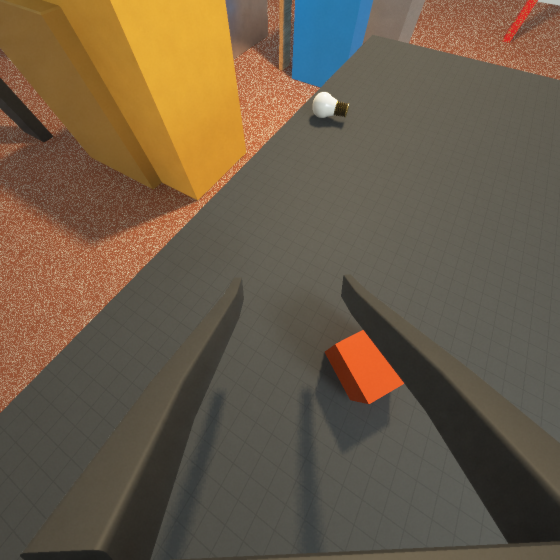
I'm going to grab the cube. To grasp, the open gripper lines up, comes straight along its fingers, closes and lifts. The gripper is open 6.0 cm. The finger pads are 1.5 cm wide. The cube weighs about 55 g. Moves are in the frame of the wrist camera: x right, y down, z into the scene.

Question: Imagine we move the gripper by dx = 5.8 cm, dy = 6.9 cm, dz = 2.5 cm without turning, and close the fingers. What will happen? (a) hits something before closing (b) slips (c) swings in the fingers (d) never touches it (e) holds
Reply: e

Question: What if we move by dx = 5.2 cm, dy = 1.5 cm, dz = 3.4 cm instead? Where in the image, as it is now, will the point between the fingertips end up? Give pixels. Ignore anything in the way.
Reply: (359, 305)

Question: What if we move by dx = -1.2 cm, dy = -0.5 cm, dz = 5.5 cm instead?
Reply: (275, 278)

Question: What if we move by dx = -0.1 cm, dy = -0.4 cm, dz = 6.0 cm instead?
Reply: (287, 280)

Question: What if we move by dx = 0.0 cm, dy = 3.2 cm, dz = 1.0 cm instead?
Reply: (291, 336)
